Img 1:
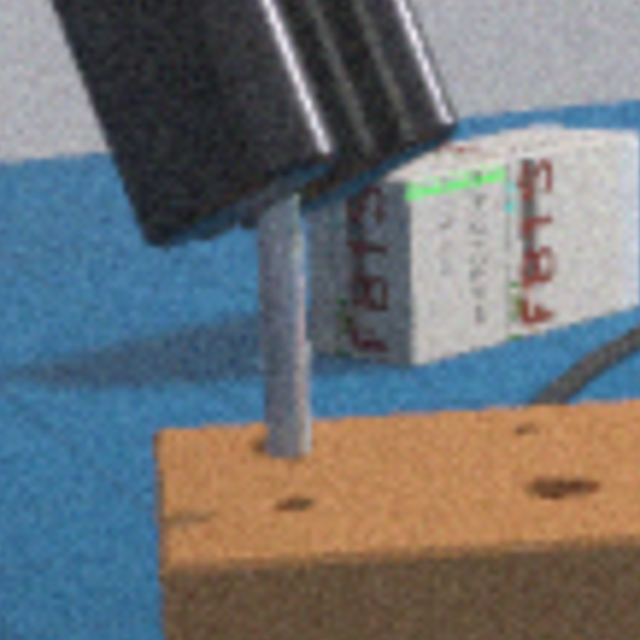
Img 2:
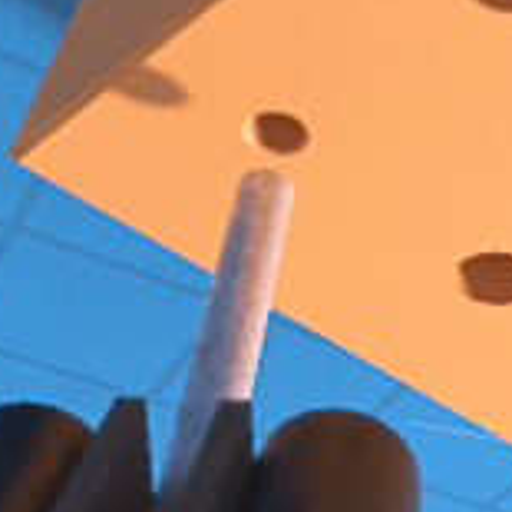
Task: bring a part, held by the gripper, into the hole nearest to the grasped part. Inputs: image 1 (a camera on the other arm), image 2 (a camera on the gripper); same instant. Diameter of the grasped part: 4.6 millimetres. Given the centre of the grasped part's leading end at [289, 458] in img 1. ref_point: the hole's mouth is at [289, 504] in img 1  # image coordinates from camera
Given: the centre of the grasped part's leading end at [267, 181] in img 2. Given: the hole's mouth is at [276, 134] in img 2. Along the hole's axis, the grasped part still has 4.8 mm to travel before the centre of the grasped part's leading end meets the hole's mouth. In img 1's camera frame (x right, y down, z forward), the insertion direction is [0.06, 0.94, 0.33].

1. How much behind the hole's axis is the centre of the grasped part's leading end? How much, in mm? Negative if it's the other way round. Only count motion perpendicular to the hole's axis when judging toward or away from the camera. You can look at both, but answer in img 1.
0
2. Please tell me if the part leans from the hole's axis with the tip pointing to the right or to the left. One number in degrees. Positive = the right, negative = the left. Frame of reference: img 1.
0.1
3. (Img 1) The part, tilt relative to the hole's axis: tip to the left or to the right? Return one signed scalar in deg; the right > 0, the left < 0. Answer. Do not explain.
0.1
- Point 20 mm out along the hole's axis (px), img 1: [280, 310]
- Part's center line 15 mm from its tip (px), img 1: [282, 312]
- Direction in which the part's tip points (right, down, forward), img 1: [0.06, 0.94, 0.32]
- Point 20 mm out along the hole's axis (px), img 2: [224, 351]
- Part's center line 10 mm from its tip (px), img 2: [241, 288]
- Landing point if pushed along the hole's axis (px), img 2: [278, 135]
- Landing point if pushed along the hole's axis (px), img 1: [291, 504]
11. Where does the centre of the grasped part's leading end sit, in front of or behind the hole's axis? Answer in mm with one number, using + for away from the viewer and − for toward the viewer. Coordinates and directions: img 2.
0
